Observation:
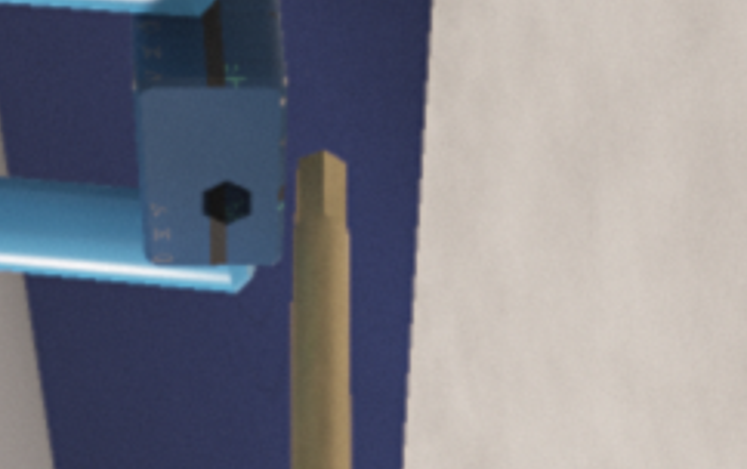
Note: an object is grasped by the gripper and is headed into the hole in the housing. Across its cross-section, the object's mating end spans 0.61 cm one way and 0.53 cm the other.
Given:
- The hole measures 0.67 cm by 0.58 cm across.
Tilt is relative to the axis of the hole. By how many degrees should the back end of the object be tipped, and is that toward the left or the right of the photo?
4°, toward the right.

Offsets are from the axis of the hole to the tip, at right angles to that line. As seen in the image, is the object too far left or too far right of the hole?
Too far right

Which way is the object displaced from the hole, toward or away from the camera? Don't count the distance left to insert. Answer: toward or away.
toward

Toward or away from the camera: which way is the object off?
Toward the camera

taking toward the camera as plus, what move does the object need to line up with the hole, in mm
-4.8 mm
